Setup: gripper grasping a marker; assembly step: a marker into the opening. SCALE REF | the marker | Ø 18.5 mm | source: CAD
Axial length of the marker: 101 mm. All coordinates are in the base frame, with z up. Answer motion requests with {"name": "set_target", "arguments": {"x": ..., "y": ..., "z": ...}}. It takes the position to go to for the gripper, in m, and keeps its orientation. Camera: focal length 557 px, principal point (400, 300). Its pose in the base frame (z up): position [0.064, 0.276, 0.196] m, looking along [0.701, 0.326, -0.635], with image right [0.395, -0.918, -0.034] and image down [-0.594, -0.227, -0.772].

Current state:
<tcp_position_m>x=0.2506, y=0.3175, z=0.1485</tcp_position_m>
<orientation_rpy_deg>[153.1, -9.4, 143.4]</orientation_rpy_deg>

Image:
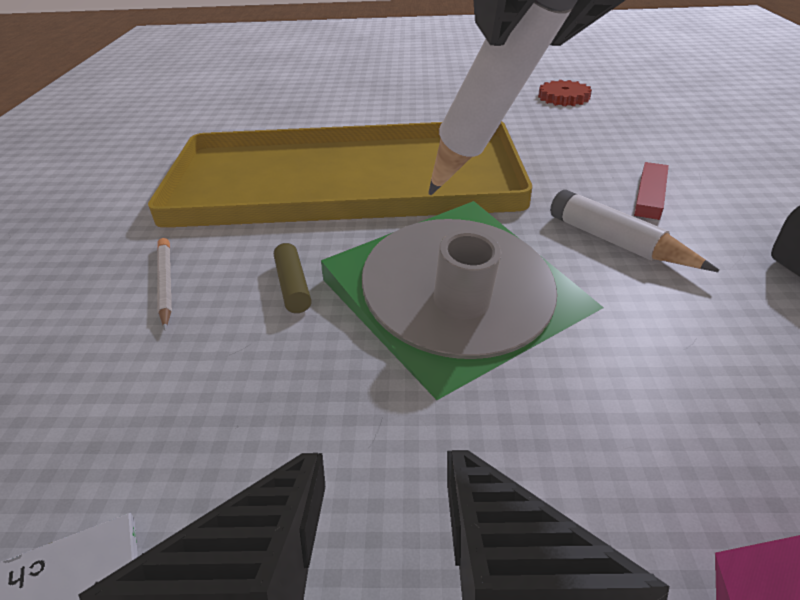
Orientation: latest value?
[153.1, -9.4, 143.4]
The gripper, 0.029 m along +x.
{"name": "set_target", "arguments": {"x": 0.2796, "y": 0.3175, "z": 0.1485}}
